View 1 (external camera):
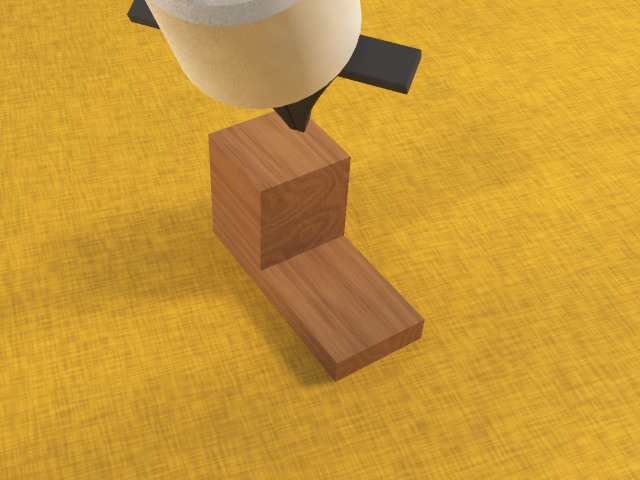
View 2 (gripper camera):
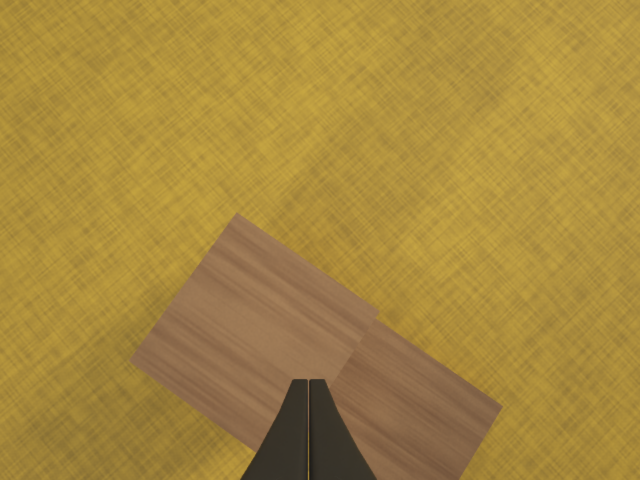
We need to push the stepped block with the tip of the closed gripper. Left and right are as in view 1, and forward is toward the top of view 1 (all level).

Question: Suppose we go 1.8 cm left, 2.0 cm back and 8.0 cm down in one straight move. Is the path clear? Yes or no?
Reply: No
